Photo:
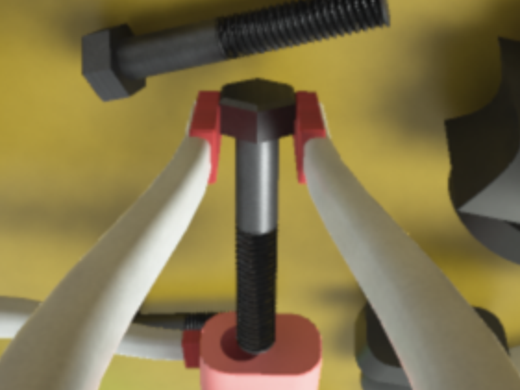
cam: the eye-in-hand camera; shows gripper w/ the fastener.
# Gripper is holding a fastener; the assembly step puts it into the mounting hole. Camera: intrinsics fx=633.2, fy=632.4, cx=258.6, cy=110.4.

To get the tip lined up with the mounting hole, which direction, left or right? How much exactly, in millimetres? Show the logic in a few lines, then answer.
Tip at (255, 340), mounting hole at (241, 342)
Gap along the axis ≈ 1.4 mm
Pushed straight in, it lands at (255, 343)
Its miss has a component of 14.0 px right
Scale that way ≈ 3.99 px/mm
Offset = 14.0 / 3.99 = 3.5 mm
Answer: Left, 3.5 mm
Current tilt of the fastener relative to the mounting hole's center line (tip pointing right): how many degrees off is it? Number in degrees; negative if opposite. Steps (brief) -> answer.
Tip at (255, 340)
50 mm back along its center line: (257, 162)
If it were straight, that would be at (264, 185)
The difference has a component of 8.4 px left
At about 4.72 px/mm, that's 8.4 / 4.72 = 1.8 mm
Its rear end leans asin(1.8 / 50) = 2° that way, so its tip points right
Answer: 2
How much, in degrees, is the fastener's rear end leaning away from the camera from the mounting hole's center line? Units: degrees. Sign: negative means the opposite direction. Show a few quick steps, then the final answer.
Tip at (255, 340)
50 mm back along its center line: (257, 162)
If it were straight, that would be at (264, 185)
The difference has a component of 25.4 px away from the camera
At about 2.97 px/mm, that's 25.4 / 2.97 = 8.6 mm
Its rear end leans asin(8.6 / 50) = 10° that way, so its tip points toward the camera
Answer: 10
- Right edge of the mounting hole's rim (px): (263, 343)
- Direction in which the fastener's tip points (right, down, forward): [-0.01, 0.92, 0.39]
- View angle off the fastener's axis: 47°
